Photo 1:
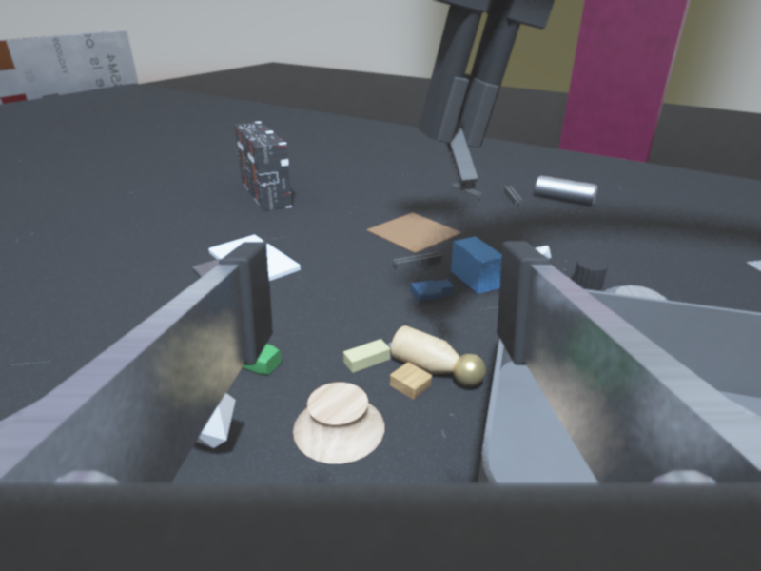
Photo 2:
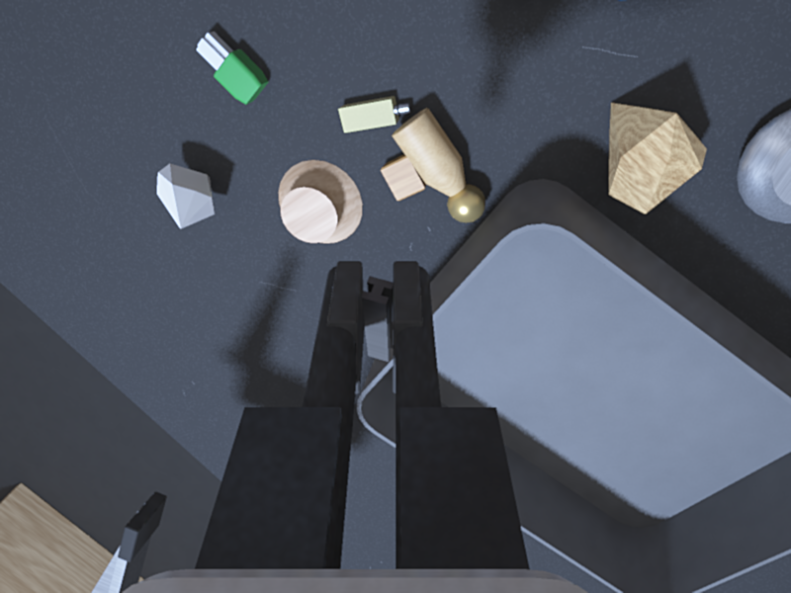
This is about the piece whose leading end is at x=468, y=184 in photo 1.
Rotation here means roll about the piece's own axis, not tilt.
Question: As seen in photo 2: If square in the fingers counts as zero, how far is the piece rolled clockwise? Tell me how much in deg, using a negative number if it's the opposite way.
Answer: 17

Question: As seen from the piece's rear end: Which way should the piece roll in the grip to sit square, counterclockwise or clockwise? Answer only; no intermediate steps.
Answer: Counterclockwise

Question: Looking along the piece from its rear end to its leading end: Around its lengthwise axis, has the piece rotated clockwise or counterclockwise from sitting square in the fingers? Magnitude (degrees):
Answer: Clockwise, 17°

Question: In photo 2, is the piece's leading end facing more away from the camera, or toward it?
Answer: Away
